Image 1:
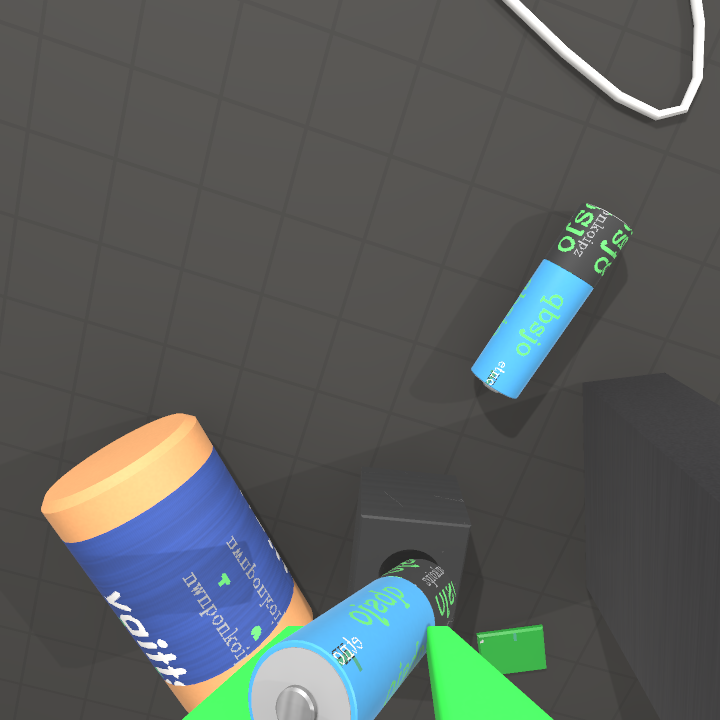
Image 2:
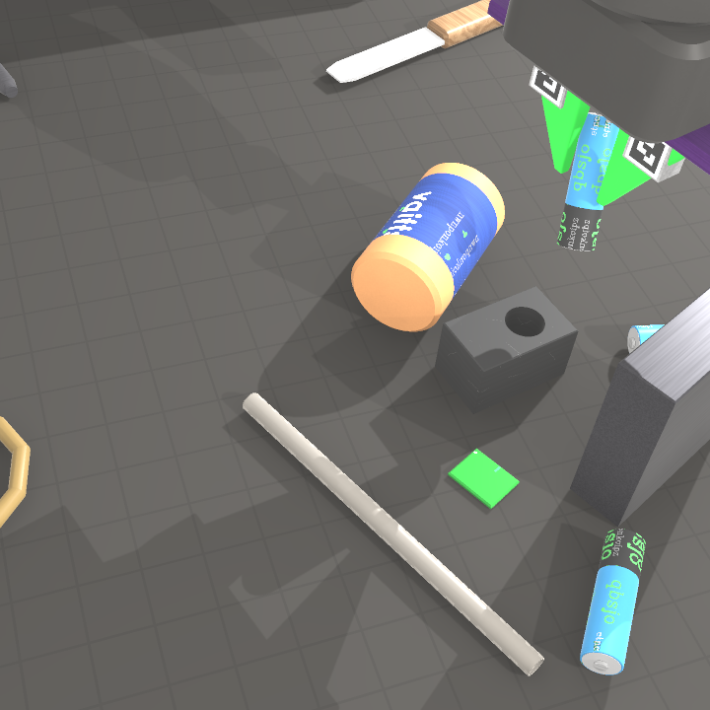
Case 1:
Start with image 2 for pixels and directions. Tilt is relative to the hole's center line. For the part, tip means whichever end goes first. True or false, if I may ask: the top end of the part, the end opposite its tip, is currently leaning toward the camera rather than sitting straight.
False
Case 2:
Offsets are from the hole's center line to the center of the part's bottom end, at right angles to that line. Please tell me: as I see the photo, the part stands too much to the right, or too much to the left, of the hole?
Too much to the right
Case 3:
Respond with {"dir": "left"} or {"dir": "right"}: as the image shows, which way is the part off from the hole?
{"dir": "right"}
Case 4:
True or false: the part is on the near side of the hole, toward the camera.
False
